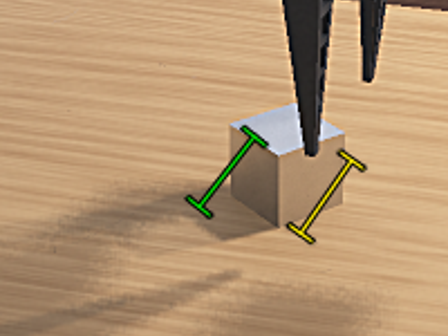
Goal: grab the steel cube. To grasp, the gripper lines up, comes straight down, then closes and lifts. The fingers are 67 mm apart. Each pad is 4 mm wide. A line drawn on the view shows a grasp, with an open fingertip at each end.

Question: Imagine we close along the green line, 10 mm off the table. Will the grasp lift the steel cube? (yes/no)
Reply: no
